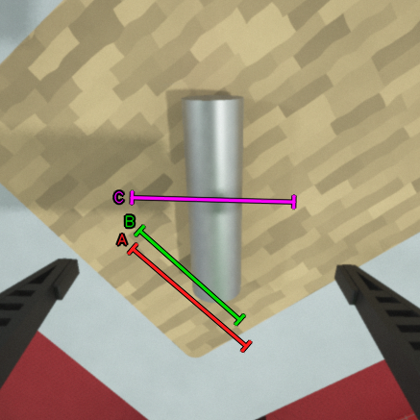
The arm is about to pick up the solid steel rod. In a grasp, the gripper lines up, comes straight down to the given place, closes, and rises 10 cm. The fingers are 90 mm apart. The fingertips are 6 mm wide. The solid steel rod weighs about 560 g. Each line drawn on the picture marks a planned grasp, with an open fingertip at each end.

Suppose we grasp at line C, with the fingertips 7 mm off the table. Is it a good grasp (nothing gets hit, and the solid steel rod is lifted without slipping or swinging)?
Yes
